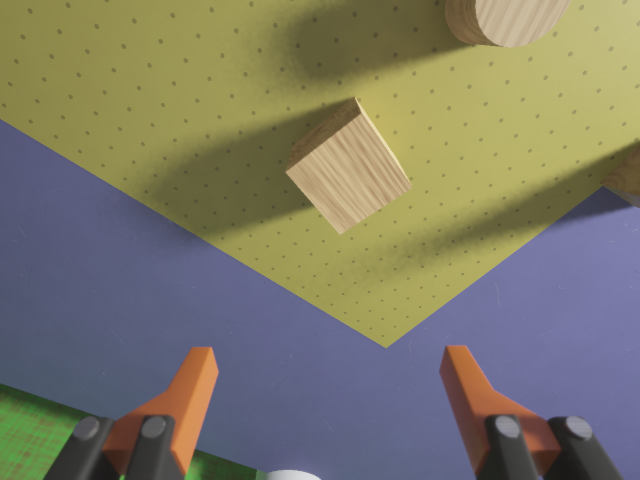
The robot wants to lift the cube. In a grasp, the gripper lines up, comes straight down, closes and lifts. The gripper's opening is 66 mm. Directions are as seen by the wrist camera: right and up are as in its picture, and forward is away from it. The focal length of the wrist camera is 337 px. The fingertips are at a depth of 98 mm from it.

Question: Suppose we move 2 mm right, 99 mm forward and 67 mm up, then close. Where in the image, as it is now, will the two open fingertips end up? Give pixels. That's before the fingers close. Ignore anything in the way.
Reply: (270, 185) and (383, 184)

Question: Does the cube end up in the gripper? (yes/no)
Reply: no

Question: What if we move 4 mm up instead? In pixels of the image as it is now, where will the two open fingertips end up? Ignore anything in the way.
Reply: (215, 348) and (442, 347)

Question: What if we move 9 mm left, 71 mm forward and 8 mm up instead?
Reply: (240, 294) and (371, 293)
